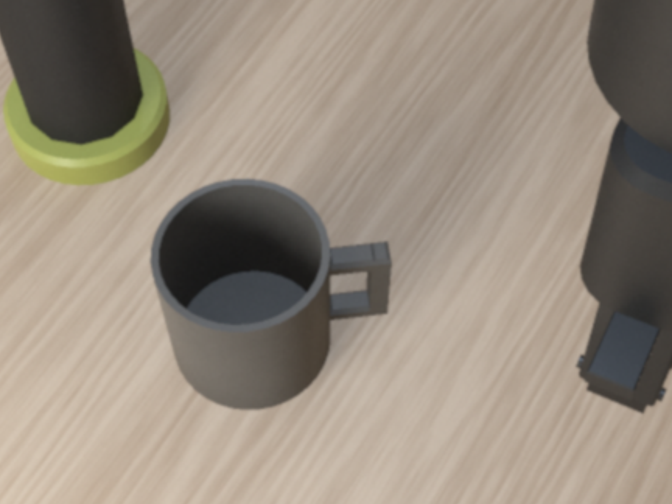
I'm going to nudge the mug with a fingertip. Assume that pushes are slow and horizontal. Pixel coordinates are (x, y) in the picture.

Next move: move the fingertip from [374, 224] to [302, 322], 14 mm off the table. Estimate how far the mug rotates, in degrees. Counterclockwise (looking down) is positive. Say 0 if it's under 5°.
-9
